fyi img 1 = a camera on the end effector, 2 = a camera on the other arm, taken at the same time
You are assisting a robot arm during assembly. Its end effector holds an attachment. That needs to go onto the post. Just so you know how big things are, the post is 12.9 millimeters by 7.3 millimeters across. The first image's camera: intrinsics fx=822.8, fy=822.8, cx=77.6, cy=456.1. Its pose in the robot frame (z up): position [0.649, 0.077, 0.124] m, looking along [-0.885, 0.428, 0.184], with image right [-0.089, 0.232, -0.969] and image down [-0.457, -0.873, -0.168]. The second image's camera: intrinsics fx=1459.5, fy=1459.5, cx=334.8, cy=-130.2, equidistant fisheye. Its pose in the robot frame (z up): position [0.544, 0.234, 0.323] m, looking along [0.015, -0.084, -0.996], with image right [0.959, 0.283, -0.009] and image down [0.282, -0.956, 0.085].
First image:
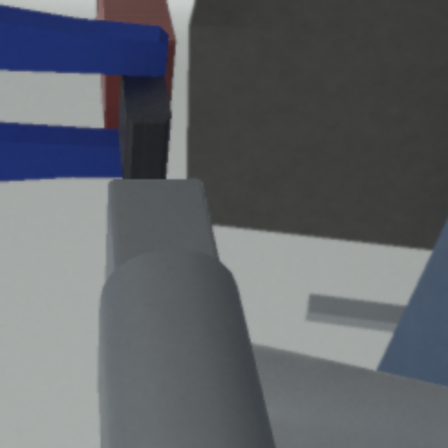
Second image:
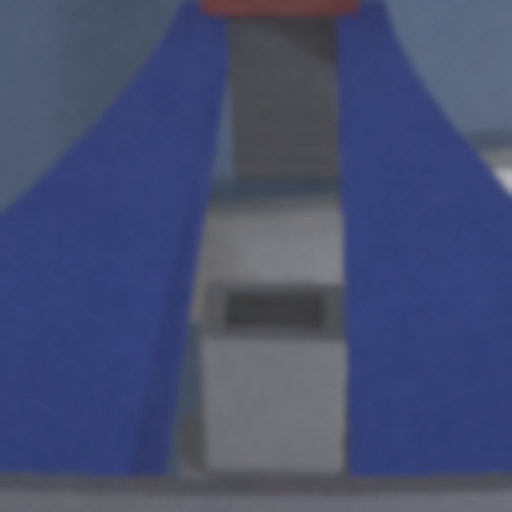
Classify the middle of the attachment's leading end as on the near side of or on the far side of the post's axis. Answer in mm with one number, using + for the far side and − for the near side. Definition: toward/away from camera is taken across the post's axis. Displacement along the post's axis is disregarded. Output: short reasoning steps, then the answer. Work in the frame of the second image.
The second image: leading end at [275, 309], post at [286, 171]
The first image: leading end at [151, 236], post at [147, 155]
Let g be the gap along the axis, d the offset away from the second image's camera, and s the offset to the right in the second image
s ≈ -2.1 mm
In the second image it looks 18.6 mm out along the axis: 0.85 g - 0.52 d = 18.6
In the first image it looks -1.0 mm across the axis (right is positive): 0.97 d + 0.23 s = -1.0
Solving: g = 21.6 mm, d = -0.5 mm
Final answer: -0.5
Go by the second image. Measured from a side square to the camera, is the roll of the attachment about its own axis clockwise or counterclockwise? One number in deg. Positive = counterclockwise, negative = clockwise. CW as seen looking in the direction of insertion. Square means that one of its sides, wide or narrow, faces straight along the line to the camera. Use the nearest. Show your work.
Across its leading end, its midline runs from [203, 308] to [346, 311]
Square to the camera, that would run from [203, 308] to [346, 310]
So it's rolled about 1° counterclockwise
Final answer: +1
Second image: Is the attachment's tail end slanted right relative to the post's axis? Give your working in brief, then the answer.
Leading end at [275, 309]
20 mm back along its center line: [274, 421]
If it were straight, that would be at [279, 421]
The difference has a component of 4.8 px left
At about 7.15 px/mm, that's 4.8 / 7.15 = 0.7 mm
Its tail end leans asin(0.7 / 20) = 2° that way, so its leading end points right
Final answer: no
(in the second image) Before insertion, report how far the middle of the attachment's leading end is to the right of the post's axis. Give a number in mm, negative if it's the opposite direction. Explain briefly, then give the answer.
Leading end at [275, 309], post at [286, 171]
Gap along the axis ≈ 21.4 mm
Pushed straight on, it lands at [269, 173]
Its miss has a component of 16.9 px left
Scale that way ≈ 7.97 px/mm
Offset = 16.9 / 7.97 = 2.1 mm
Final answer: -2.1
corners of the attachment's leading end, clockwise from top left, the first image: [108, 178], [203, 177], [189, 288], [104, 289]
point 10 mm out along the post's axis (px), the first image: [151, 185]
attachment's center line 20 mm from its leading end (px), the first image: [162, 322]
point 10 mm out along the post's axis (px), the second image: [288, 236]
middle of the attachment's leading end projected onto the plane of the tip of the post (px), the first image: [142, 167]
